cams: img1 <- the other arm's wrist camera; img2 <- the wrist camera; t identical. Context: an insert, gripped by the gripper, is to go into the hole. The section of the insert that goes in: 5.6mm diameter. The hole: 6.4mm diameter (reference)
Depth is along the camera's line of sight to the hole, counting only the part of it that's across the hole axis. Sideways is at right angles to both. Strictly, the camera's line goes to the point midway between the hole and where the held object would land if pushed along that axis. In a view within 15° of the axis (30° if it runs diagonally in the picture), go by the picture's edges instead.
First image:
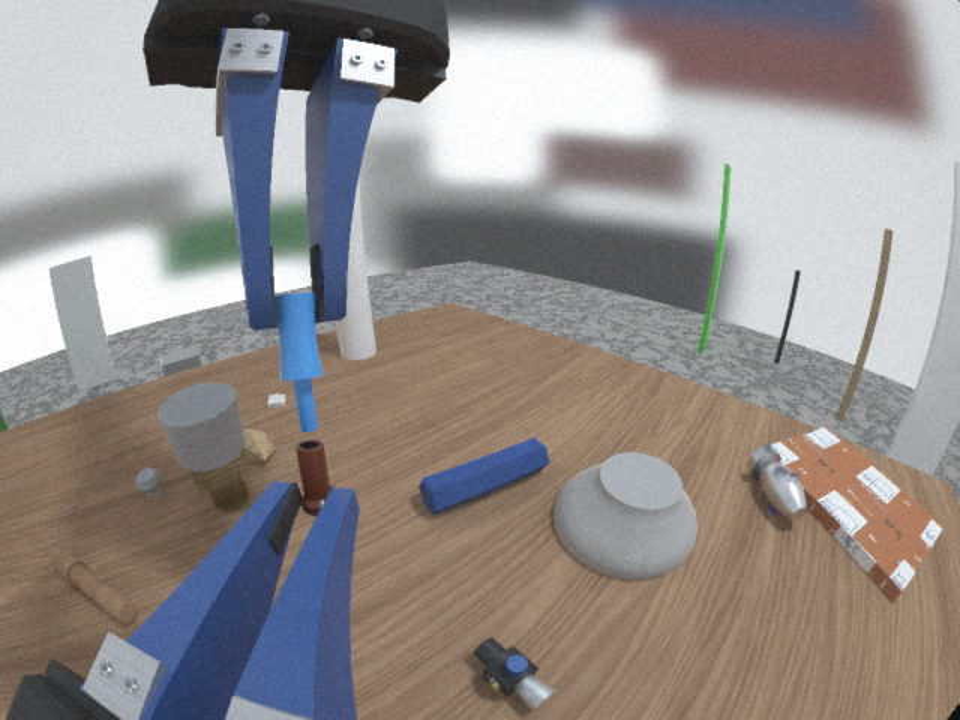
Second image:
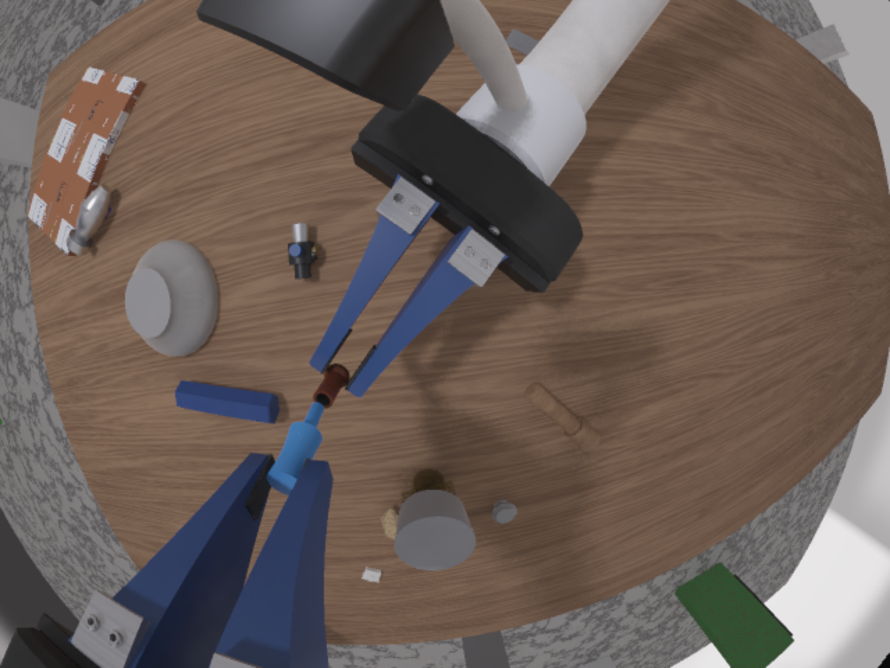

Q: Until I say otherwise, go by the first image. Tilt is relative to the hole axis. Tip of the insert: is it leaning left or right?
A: Right.
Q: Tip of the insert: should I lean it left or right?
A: Left.
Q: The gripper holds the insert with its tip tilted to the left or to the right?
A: The tip is tilted to the right.
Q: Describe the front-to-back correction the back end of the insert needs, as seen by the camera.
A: Leaning toward the camera
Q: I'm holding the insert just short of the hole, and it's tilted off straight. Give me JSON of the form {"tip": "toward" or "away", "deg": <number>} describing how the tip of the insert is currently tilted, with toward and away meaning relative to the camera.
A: {"tip": "toward", "deg": 6}
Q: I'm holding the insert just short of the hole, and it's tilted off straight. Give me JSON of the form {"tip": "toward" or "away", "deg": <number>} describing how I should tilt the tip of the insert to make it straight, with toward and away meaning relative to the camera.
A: {"tip": "away", "deg": 6}
